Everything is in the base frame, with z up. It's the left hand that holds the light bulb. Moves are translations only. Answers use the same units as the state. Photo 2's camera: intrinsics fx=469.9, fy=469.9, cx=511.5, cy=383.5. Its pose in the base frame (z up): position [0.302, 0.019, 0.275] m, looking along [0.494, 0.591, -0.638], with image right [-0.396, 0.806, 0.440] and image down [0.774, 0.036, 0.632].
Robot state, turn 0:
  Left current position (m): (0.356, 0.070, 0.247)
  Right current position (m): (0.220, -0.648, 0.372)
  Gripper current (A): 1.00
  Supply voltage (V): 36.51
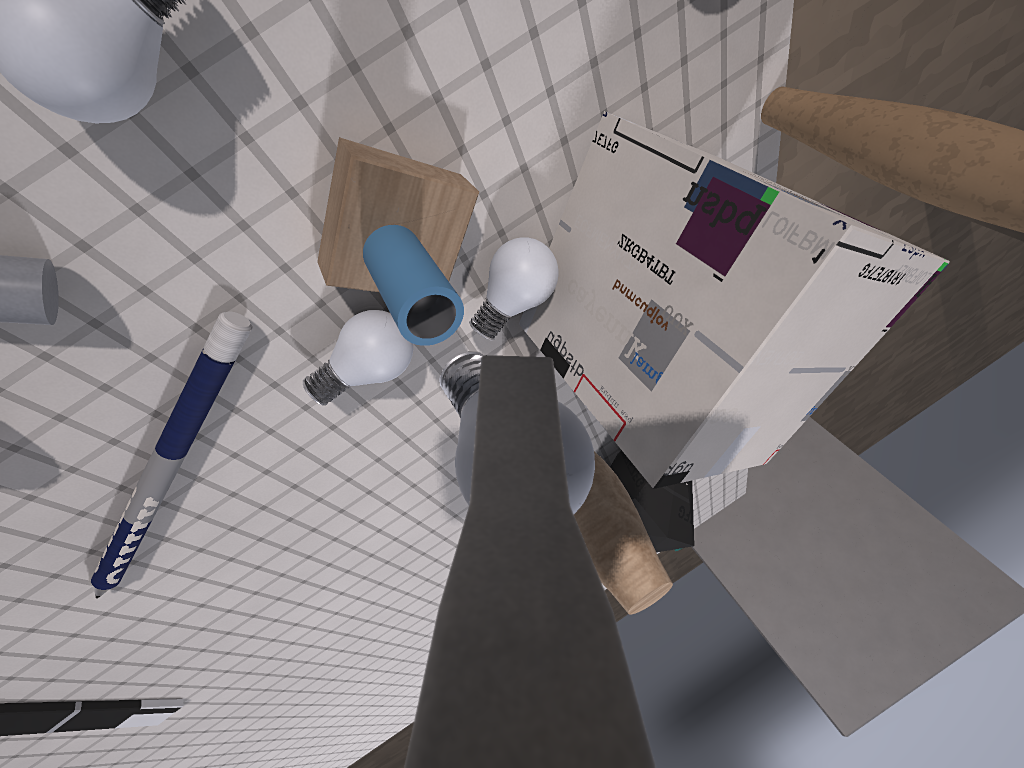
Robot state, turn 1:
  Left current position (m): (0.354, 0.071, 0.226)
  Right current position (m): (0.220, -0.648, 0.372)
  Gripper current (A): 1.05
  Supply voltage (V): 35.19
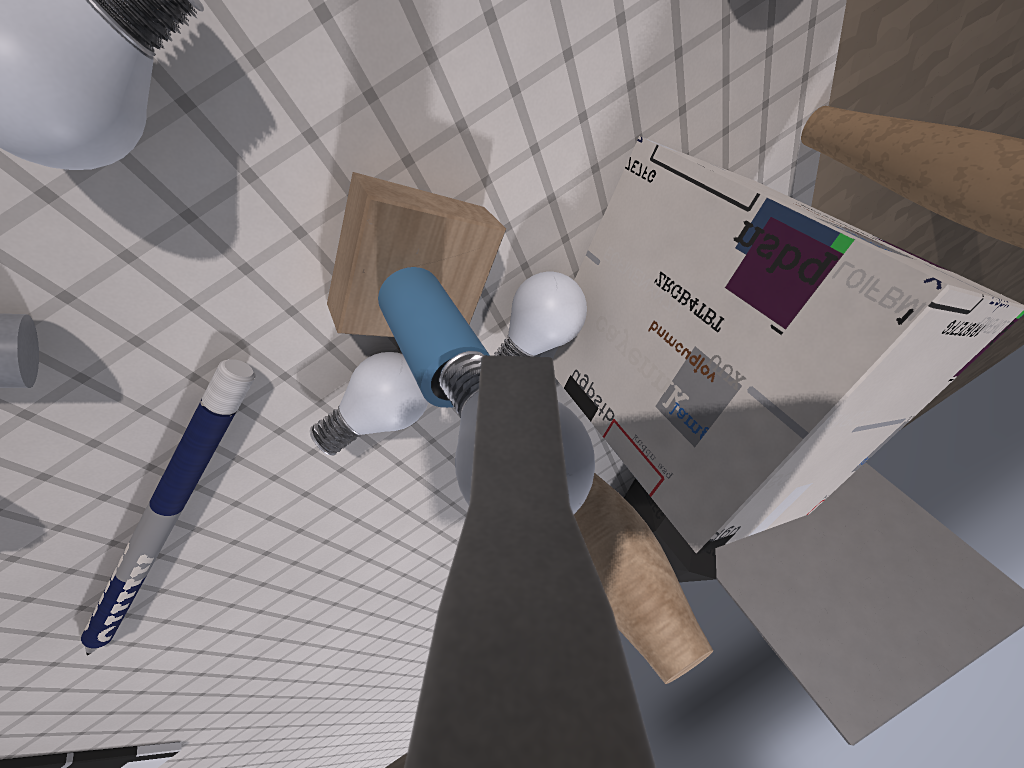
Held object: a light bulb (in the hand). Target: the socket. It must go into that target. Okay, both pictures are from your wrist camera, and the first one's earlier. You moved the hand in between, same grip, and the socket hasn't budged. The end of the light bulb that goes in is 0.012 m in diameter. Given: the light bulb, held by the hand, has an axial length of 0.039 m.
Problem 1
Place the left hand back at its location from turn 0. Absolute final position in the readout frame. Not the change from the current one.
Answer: (0.356, 0.070, 0.247)
